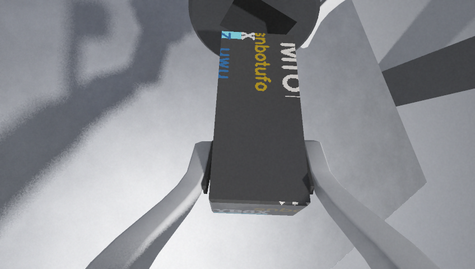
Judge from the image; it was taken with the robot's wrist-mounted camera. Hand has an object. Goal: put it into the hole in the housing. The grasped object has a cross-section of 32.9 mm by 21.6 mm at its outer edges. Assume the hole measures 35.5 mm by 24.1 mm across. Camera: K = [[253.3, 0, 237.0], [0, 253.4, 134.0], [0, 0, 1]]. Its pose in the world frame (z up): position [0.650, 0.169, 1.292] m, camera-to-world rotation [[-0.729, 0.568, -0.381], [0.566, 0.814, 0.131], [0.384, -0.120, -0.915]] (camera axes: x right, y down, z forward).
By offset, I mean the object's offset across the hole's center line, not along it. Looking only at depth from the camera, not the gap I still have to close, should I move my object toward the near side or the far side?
Toward the far side.
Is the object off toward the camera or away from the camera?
toward the camera
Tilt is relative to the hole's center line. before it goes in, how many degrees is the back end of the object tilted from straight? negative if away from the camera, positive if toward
-4.6°
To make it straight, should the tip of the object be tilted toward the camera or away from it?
The tip should be tilted 4.6° away from the camera.
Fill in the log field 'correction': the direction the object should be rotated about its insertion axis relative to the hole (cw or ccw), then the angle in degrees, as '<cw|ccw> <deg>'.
cw 26.9
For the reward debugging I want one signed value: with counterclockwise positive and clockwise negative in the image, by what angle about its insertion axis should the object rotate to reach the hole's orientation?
-26.9°
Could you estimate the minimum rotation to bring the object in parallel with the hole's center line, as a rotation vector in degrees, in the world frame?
[3, -2, -3]
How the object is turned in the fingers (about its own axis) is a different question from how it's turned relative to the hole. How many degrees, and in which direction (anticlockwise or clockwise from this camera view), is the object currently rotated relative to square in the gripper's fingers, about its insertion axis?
6.6°, clockwise
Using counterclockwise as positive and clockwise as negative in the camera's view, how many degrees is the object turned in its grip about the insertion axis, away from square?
-6.6°
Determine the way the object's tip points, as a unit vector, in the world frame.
[-0.70, -0.65, -0.29]
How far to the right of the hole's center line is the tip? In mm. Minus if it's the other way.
-1.0
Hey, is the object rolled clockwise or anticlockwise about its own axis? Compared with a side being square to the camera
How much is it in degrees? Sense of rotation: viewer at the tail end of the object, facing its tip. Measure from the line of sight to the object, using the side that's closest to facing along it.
6.3° clockwise
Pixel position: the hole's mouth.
[257, 23]
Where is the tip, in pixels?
[255, 49]
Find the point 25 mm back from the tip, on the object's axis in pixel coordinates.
[255, 90]
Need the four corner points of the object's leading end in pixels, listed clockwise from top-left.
[223, 31], [291, 35], [282, 64], [224, 61]
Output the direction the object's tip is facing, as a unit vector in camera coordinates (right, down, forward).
[0.03, -0.89, 0.45]
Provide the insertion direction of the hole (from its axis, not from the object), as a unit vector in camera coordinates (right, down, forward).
[0.05, -0.85, 0.52]
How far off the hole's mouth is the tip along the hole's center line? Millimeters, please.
24.1 mm
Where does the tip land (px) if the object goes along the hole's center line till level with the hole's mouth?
[256, 19]
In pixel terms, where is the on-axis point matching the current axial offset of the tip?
[257, 53]
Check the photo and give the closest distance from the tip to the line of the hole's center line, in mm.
2.8
